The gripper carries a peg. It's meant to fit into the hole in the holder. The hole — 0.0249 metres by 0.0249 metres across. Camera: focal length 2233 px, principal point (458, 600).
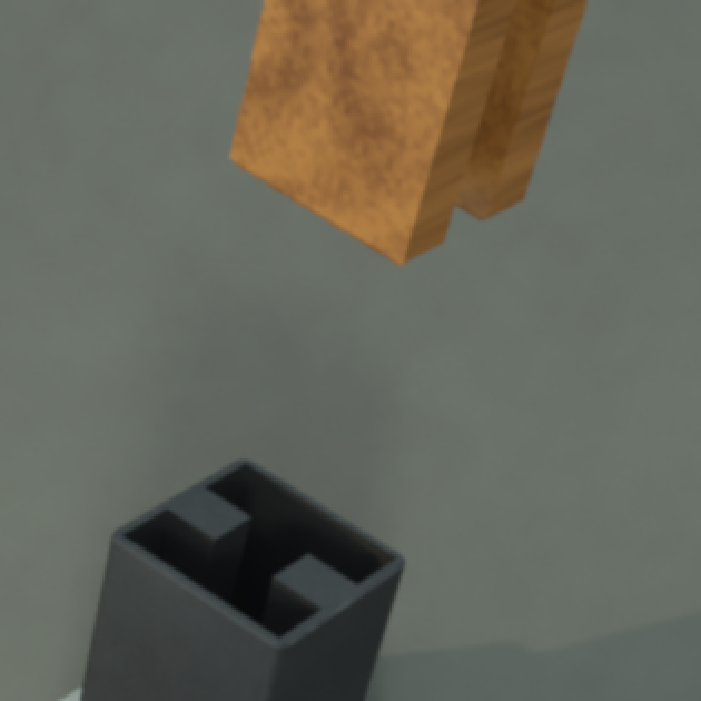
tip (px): (377, 188)
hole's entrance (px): (262, 546)
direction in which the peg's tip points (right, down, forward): [-0.26, 0.74, 0.62]
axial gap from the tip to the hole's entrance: 52.4 mm
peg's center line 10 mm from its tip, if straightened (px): (397, 107)
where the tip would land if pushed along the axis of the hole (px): (283, 555)
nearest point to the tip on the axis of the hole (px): (353, 179)

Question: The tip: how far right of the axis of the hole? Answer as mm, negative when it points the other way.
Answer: 2.8

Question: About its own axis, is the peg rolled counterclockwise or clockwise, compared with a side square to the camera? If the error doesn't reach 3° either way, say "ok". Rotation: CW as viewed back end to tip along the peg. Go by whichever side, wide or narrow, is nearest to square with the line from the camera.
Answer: clockwise

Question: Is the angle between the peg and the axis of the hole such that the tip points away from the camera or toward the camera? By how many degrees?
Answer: 2° away

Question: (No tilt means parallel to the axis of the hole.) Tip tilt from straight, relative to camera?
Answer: 2° away from the camera.

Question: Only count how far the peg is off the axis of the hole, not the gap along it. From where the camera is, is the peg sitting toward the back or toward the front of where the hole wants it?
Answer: front

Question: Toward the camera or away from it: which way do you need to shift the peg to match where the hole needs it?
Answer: Away
